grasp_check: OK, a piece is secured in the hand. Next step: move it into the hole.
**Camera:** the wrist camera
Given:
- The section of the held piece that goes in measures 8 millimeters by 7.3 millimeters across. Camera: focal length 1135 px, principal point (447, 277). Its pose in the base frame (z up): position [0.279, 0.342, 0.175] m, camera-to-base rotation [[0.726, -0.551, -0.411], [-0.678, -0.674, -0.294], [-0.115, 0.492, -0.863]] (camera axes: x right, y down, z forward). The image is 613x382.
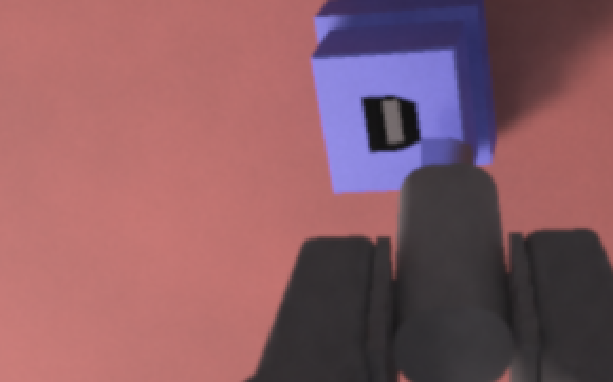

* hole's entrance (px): (392, 123)
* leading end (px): (447, 163)
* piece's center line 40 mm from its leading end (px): (452, 305)
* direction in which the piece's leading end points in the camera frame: [-0.01, -0.49, 0.87]
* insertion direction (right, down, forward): [0.11, -0.49, 0.86]
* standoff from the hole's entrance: 3.8 mm
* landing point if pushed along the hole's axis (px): (450, 152)
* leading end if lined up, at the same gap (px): (387, 133)

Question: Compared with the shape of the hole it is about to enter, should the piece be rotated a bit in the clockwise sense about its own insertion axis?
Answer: No

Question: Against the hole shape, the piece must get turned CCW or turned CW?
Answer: CCW

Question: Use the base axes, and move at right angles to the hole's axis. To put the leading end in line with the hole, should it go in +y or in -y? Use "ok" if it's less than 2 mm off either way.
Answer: +y

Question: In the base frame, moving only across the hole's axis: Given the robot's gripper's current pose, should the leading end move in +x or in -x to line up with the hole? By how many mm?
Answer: -x, 3.4 mm

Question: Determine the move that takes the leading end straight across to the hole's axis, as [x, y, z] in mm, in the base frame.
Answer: [-3.4, 8.8, 0.0]

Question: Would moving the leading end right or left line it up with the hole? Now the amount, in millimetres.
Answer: left, 9.4 mm

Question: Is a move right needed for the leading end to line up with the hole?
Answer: no

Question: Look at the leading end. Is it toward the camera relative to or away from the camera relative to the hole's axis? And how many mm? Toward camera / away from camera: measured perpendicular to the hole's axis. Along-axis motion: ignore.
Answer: away, 1.2 mm

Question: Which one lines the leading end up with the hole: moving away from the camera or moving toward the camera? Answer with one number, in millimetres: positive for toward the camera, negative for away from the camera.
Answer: +1.2

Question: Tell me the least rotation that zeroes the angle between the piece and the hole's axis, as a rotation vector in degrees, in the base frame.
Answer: [-5, -6, 0]

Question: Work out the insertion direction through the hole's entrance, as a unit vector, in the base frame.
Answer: [0.00, 0.00, -1.00]

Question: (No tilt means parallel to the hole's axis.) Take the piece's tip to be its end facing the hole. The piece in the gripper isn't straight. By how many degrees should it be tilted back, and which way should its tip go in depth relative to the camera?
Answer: 3°, tip toward the camera

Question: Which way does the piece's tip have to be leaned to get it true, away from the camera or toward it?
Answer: Toward

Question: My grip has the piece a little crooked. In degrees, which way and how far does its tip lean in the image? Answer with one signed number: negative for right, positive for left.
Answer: 7°

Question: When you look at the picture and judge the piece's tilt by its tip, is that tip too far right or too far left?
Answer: The tip is too far left.
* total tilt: 7°
